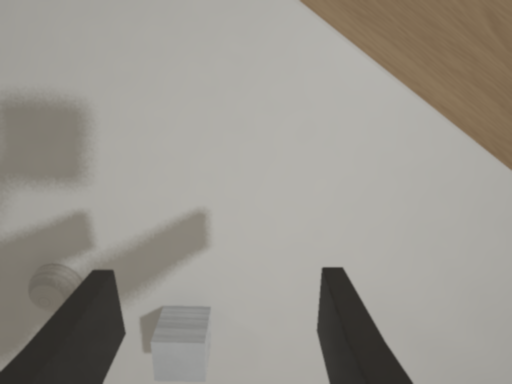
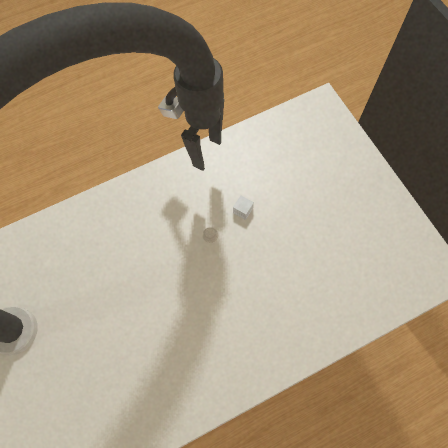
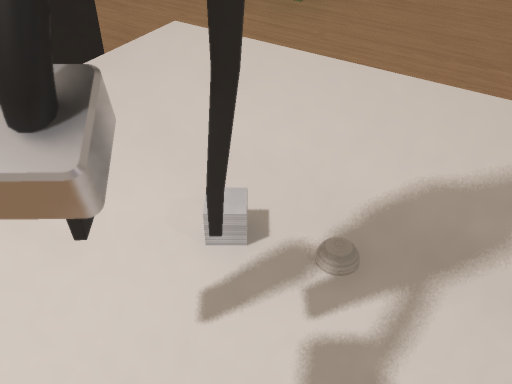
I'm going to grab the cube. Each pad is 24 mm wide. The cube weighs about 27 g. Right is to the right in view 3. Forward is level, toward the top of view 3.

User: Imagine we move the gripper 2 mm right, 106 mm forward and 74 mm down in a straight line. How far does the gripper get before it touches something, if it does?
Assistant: About 118 mm
